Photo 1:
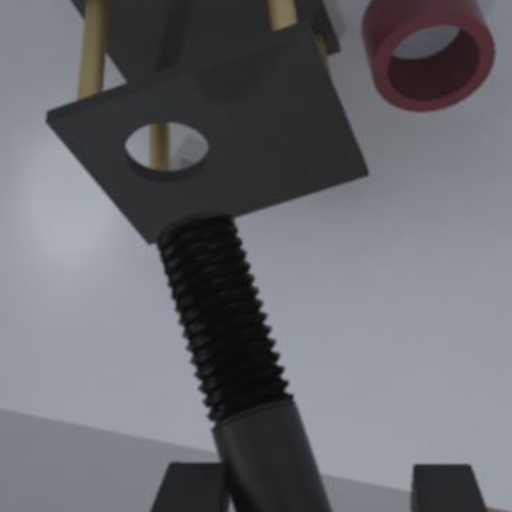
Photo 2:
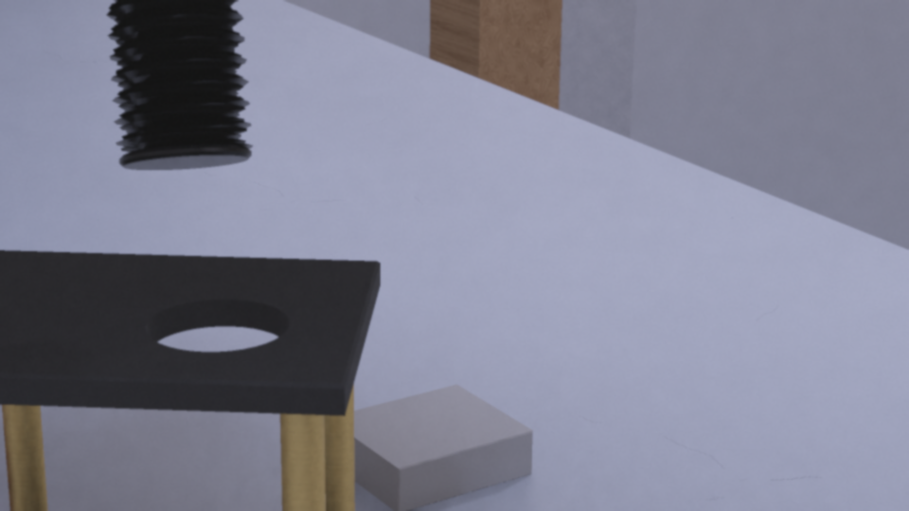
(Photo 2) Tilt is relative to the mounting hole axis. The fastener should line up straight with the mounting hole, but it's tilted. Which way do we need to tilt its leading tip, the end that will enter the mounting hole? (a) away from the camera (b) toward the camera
a
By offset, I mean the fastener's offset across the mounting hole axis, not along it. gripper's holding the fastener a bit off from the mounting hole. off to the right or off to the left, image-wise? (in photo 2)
to the left
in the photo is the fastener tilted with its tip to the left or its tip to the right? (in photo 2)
right
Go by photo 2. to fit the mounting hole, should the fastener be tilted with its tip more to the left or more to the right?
left
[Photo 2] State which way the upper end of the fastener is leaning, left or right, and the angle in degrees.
Left, 2 degrees
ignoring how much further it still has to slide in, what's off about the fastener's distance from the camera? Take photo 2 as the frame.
it's too far
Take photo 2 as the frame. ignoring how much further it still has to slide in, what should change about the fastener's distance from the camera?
make it closer
